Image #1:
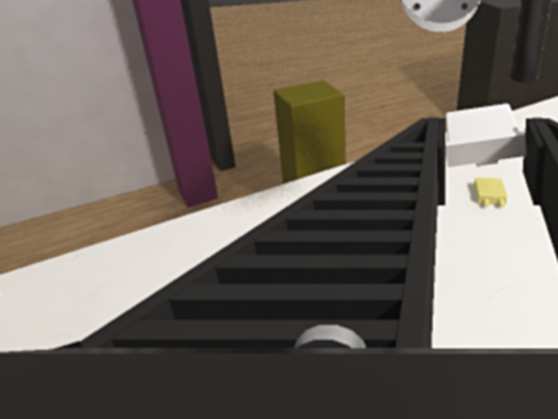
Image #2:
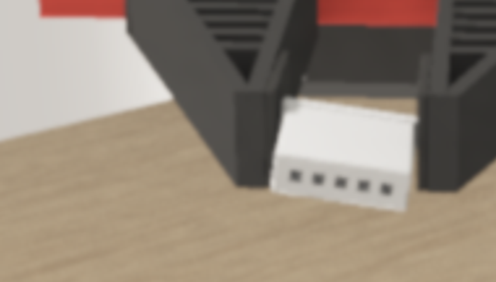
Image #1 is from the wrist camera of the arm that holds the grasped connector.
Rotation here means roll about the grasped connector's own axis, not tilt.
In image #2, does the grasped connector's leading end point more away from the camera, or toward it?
Toward
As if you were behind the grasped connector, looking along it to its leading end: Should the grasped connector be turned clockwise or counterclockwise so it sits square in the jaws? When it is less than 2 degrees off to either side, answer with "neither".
Clockwise
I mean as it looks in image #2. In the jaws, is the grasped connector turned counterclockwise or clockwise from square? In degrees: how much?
Clockwise, 8 degrees
